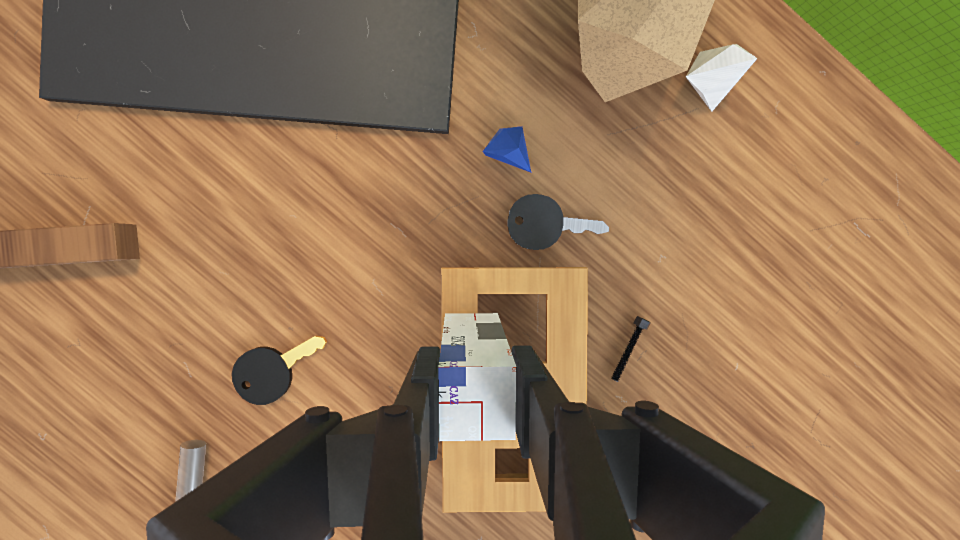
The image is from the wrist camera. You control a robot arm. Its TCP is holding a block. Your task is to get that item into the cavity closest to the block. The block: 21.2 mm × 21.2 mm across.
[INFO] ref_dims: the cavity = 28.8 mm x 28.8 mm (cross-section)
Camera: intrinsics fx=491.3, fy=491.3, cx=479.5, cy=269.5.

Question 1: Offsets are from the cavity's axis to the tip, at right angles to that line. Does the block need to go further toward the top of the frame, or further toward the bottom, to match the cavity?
Further toward the top
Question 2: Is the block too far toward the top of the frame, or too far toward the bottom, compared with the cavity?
Too far toward the bottom
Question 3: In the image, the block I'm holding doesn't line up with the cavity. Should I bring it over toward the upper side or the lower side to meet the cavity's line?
upper
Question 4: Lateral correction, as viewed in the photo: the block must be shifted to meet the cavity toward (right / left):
Right
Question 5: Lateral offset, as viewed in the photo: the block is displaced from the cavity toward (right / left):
Left
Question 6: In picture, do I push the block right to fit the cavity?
Yes
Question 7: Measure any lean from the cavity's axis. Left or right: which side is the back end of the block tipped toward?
Right
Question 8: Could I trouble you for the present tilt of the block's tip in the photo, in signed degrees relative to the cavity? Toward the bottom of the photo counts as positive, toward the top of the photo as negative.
-5°
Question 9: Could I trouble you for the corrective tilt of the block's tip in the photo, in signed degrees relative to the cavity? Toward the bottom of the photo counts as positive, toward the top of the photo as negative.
+5°
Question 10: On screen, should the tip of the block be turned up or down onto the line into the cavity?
down
